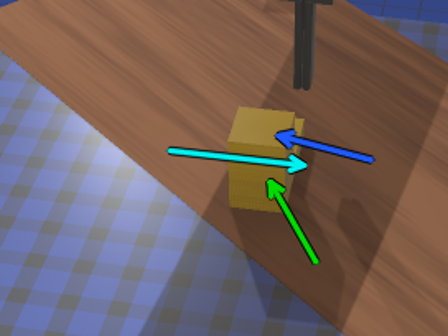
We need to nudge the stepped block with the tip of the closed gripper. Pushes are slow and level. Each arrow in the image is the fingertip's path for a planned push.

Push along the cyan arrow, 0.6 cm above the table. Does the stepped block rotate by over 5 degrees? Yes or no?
Yes
